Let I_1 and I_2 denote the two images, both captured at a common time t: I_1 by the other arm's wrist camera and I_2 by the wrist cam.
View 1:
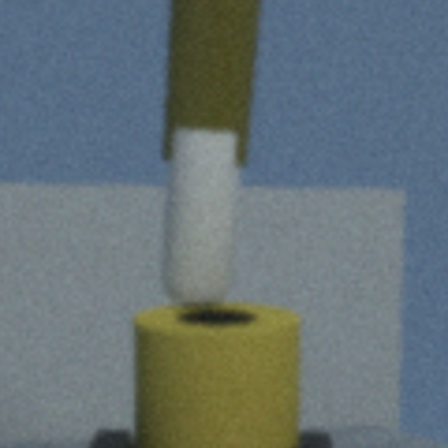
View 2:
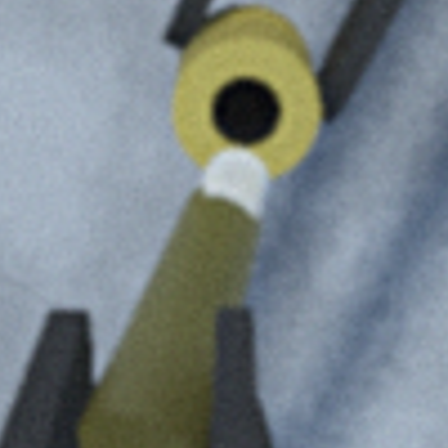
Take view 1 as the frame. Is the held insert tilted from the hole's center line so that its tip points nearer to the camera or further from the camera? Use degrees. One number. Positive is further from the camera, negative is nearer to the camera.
-5

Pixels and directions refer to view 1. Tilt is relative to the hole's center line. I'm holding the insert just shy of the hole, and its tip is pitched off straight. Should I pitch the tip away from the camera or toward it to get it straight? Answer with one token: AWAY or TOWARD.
AWAY

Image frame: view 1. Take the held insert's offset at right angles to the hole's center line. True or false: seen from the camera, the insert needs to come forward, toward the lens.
True

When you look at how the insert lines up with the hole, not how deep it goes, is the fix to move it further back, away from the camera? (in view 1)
No

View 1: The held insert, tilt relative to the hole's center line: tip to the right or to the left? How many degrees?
4° left

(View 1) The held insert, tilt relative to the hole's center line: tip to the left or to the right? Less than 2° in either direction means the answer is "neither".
left

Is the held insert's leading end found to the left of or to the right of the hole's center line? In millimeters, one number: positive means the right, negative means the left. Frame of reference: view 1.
-2
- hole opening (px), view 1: (216, 317)
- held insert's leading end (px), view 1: (195, 299)
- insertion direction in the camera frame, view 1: [0.00, 0.97, 0.24]
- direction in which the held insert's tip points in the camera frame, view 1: [-0.07, 0.98, 0.16]
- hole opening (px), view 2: (245, 111)
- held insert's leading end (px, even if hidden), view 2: (237, 177)
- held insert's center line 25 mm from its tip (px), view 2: (210, 256)
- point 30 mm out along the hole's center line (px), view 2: (247, 183)
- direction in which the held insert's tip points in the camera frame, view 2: [0.14, -0.32, 0.94]
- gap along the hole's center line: 0 mm
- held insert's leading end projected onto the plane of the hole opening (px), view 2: (237, 176)
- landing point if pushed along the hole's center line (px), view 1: (195, 304)

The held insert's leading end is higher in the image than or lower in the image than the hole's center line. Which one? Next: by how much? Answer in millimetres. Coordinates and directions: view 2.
7 mm lower

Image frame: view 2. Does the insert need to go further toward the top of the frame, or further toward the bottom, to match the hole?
Further toward the top
